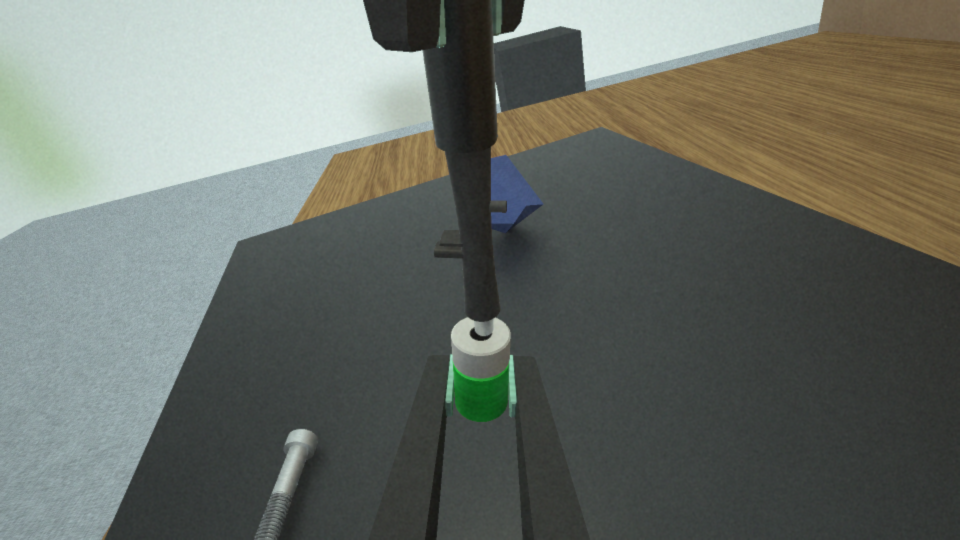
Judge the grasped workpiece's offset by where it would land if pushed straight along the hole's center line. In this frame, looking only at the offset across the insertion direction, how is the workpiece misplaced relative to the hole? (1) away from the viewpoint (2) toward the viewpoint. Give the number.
2
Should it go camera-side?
No.
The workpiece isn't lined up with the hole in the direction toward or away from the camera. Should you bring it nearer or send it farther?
Farther
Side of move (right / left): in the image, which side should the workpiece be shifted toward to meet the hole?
Left
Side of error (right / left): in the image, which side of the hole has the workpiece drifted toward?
Right
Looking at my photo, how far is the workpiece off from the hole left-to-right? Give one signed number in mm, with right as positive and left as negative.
+0.8 mm
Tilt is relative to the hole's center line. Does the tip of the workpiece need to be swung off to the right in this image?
No.
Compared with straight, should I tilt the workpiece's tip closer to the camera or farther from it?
Closer to the camera.
